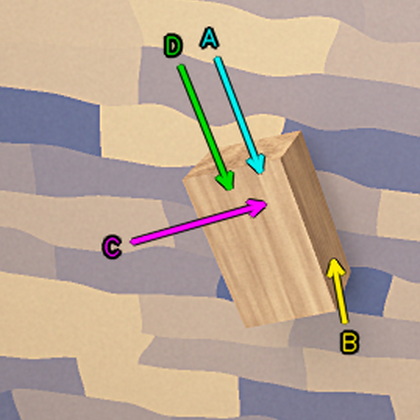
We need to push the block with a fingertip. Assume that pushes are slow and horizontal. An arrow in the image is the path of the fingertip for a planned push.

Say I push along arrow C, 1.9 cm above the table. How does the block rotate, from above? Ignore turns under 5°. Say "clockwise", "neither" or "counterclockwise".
clockwise
